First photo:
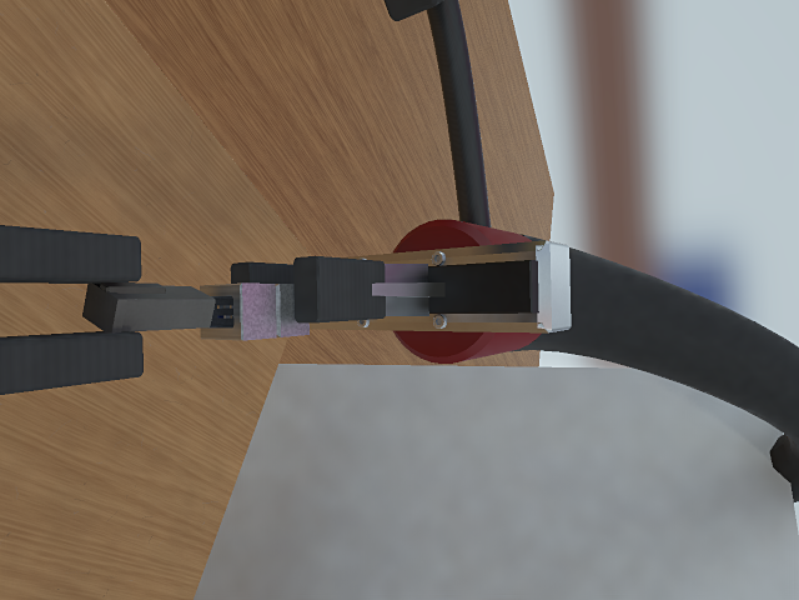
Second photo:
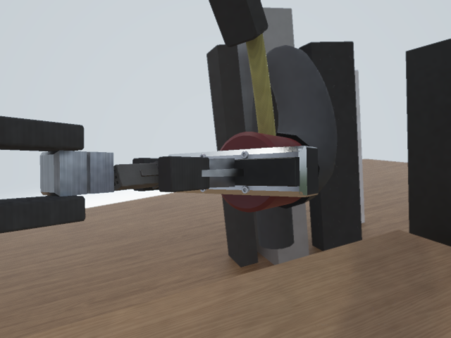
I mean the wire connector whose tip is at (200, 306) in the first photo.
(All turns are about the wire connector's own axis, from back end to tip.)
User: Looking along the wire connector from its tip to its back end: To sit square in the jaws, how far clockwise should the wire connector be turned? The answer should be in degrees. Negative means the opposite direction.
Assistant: 20
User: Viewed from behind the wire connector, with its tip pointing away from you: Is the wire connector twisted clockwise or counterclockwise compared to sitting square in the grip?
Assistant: clockwise
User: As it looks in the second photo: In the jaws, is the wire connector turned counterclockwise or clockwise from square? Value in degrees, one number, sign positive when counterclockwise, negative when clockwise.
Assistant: 20
